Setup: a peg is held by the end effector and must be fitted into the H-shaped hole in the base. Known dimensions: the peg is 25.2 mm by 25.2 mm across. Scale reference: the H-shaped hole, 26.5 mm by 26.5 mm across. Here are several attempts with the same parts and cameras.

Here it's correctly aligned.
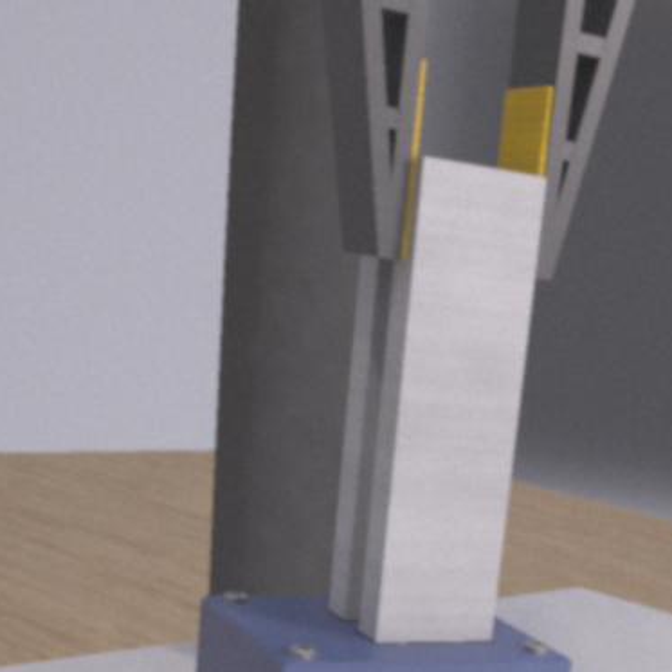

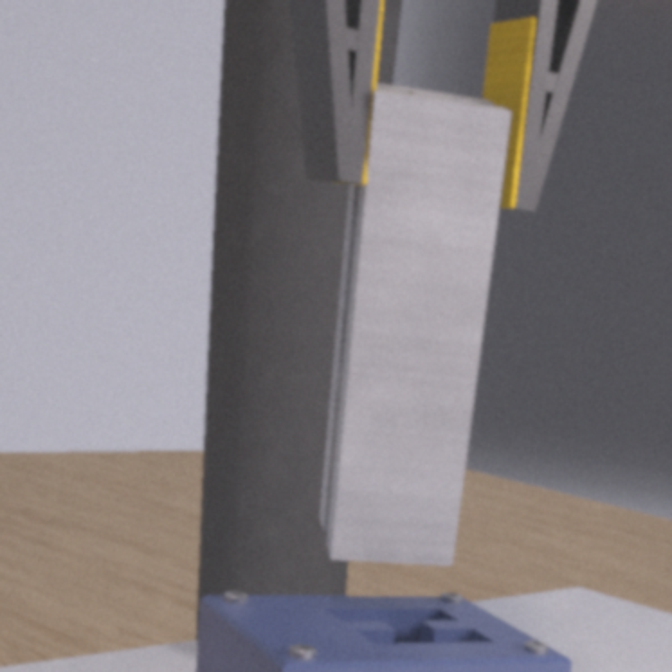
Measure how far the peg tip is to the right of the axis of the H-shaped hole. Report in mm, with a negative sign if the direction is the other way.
-6.8

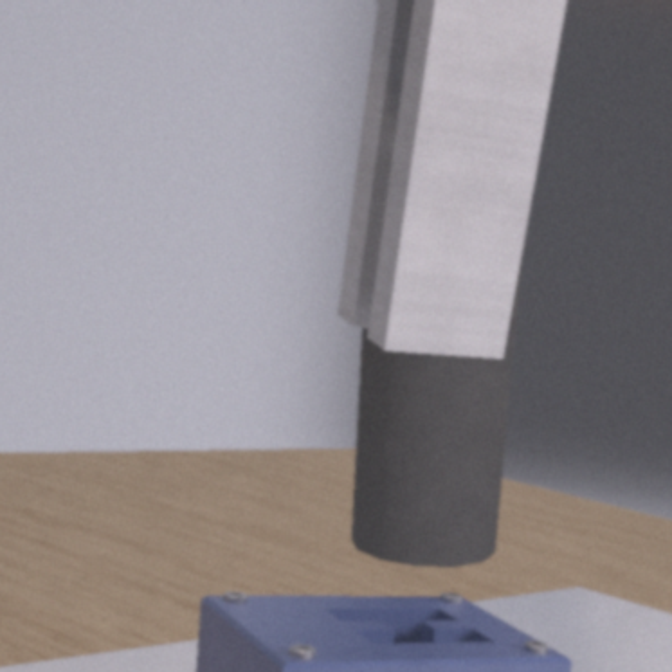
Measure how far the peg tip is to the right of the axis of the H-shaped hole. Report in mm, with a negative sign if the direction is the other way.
-3.9

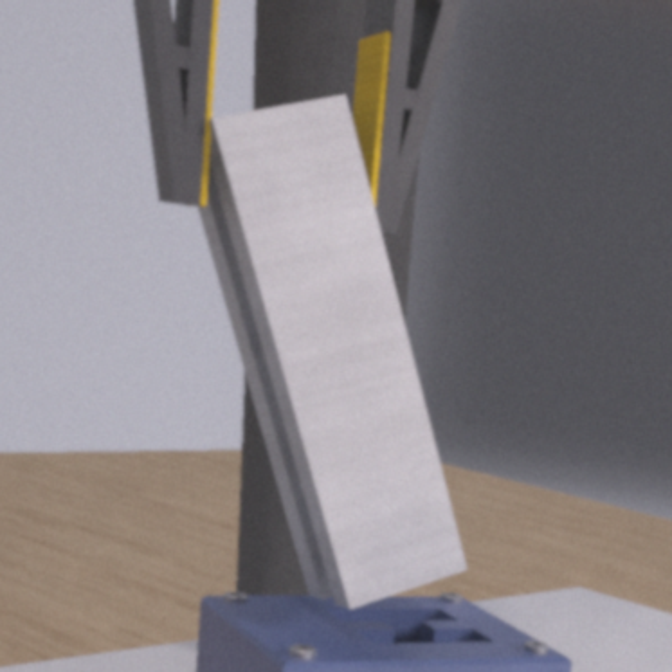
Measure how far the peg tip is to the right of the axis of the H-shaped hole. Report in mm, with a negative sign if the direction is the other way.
-5.3

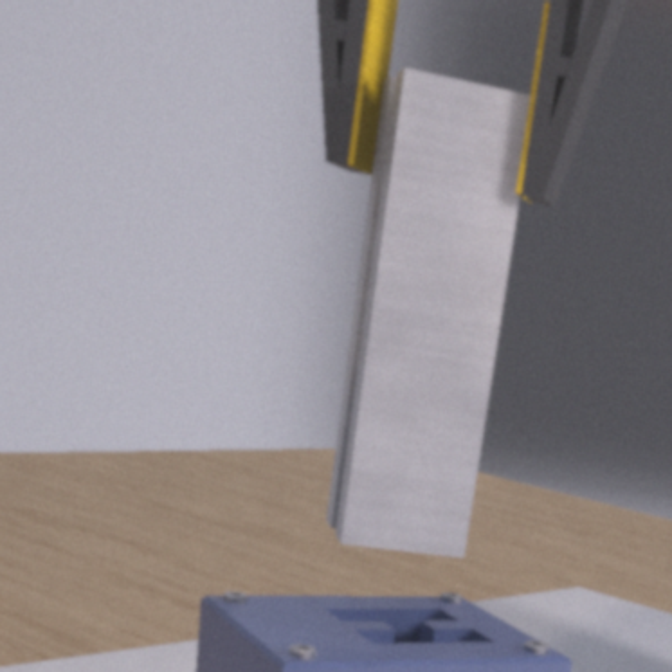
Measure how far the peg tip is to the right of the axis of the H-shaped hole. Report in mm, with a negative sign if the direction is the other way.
-5.0
